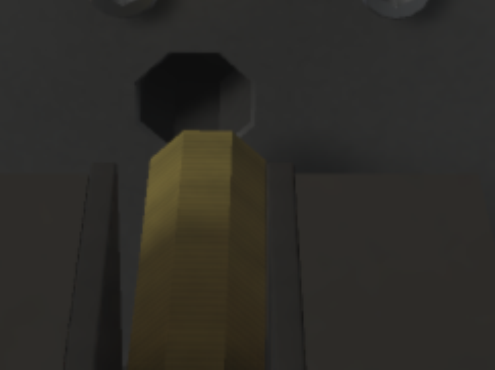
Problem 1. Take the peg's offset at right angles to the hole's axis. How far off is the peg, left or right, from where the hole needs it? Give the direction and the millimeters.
1.1 mm right
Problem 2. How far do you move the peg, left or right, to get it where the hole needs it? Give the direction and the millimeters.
1.1 mm left
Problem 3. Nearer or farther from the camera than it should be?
farther
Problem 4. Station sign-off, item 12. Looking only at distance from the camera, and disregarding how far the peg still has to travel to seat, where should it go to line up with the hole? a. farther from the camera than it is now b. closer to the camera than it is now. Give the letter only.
b
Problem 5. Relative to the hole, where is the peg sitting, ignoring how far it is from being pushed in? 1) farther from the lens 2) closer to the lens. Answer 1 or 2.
1
